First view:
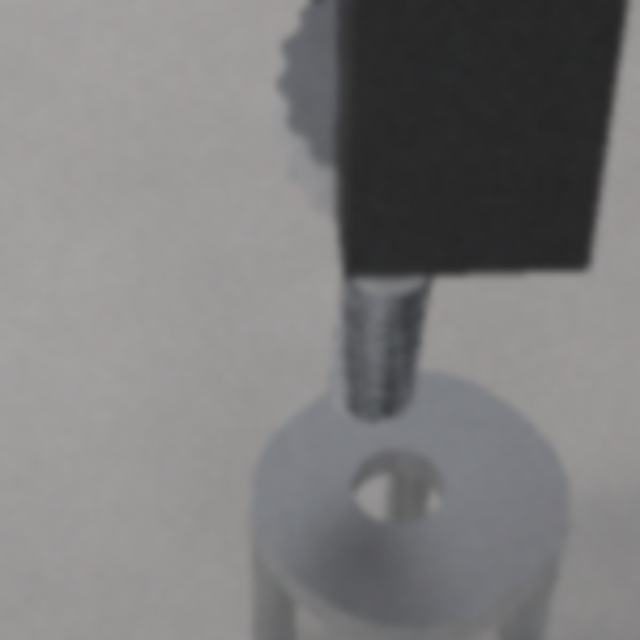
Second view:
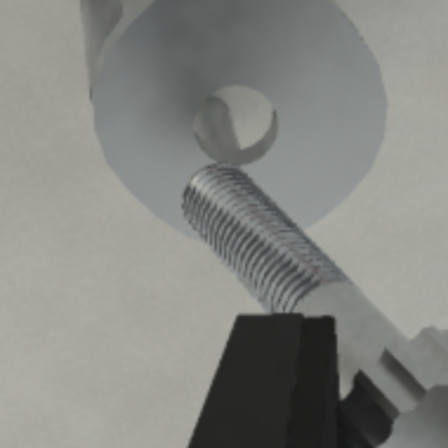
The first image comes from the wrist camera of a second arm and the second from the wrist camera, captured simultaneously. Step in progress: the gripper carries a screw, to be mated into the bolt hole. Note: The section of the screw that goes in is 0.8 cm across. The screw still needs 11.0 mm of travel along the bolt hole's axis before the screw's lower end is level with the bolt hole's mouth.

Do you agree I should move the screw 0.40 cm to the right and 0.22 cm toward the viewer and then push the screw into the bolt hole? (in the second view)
No. Tilt the screw's rear end 15.0° to the left and 2.7° toward the viewer, pivoting on its leading end. Then make that move, and slide it straight in.
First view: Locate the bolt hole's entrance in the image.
(398, 486)
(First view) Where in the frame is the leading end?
(371, 389)
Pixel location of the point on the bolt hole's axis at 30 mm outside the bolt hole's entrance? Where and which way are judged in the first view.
(415, 282)
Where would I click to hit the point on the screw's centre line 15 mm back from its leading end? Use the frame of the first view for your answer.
(380, 321)
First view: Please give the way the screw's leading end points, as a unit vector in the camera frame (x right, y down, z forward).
[-0.02, 0.32, 0.95]
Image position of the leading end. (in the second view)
(215, 197)
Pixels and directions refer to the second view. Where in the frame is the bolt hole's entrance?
(236, 126)
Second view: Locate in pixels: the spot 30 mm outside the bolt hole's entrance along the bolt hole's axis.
(273, 254)
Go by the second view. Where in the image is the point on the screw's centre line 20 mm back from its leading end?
(293, 281)
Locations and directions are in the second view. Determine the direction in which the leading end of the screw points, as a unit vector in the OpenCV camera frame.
[-0.47, -0.52, 0.72]
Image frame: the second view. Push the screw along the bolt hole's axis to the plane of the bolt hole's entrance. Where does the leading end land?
(205, 153)
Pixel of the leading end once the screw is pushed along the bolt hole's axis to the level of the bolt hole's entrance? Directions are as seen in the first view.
(367, 458)
